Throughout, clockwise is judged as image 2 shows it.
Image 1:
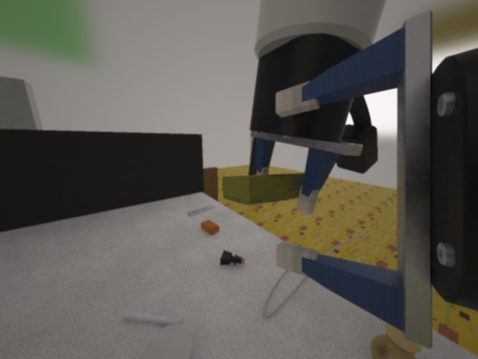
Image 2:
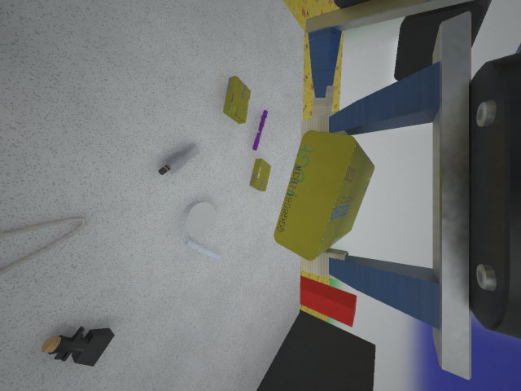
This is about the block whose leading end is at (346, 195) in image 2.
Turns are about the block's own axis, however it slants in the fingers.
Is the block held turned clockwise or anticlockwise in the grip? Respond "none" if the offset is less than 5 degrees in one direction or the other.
Clockwise
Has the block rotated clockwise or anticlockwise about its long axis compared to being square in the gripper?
Clockwise
